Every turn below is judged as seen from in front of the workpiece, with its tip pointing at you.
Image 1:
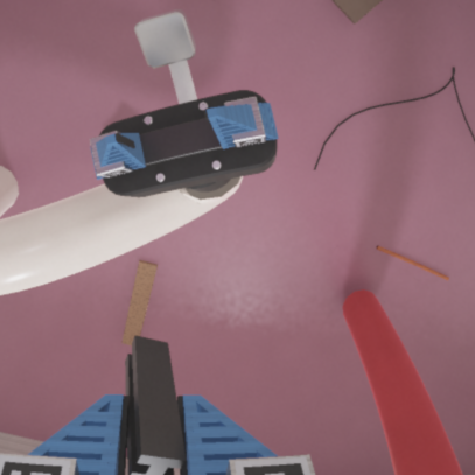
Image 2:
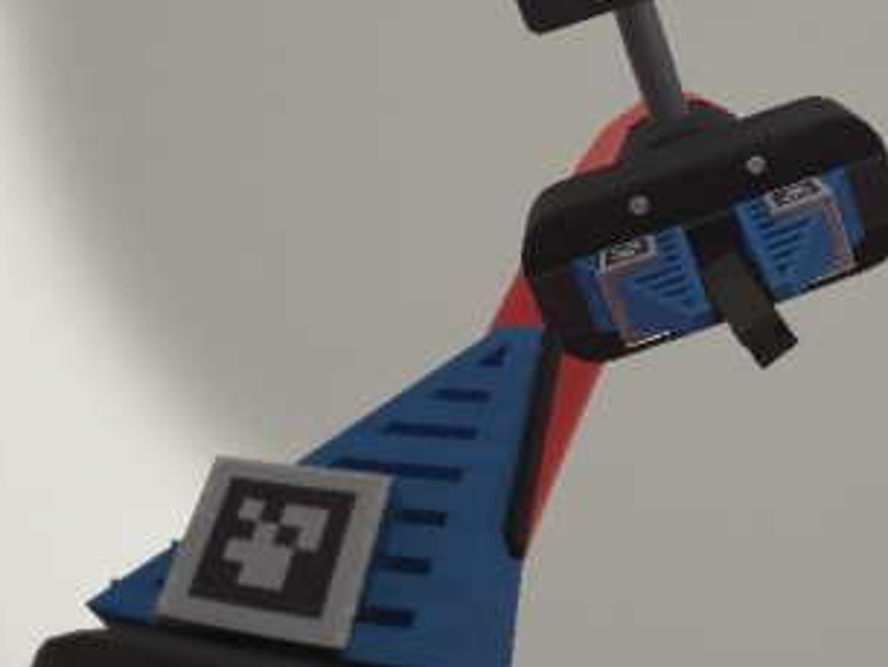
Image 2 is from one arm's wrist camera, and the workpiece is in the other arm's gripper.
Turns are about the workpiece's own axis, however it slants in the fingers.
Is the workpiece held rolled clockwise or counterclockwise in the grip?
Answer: Counterclockwise
